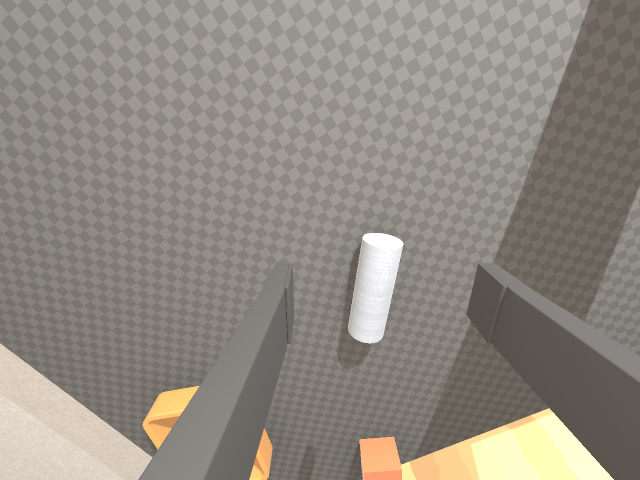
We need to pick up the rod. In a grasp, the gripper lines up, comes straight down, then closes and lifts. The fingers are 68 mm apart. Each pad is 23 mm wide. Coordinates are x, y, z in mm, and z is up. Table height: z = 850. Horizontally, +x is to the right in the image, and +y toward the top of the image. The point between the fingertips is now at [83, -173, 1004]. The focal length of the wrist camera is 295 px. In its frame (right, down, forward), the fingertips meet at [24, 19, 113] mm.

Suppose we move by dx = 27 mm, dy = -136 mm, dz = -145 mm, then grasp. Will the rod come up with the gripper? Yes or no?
Yes
